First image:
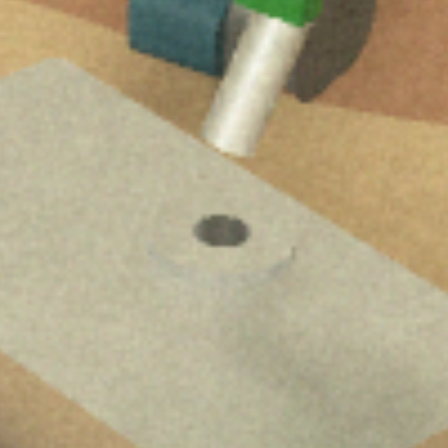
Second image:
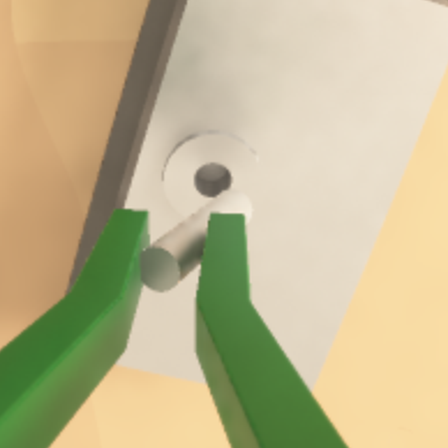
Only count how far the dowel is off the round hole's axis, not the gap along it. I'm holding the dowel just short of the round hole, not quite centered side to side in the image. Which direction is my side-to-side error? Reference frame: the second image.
Rightward.

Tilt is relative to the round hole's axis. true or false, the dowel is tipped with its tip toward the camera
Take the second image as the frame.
false

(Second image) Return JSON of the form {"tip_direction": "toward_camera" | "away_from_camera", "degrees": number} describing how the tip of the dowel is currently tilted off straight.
{"tip_direction": "away_from_camera", "degrees": 13}

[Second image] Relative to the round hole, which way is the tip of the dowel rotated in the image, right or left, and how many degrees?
Right, 23 degrees

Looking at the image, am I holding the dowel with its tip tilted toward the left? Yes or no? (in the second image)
No

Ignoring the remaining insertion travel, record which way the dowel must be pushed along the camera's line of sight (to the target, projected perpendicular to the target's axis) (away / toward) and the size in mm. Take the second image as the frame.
Away, 1.0 mm
